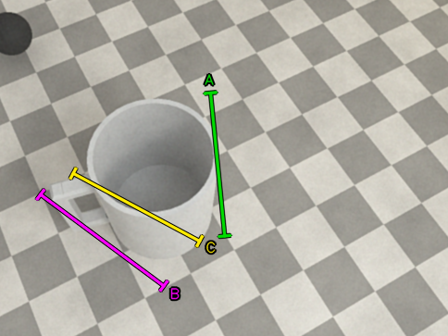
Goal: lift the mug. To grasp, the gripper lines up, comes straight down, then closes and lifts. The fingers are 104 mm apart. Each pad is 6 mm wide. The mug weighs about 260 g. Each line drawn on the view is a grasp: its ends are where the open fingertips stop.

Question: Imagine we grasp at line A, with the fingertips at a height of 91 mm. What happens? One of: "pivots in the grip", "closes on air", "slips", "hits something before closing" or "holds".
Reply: slips
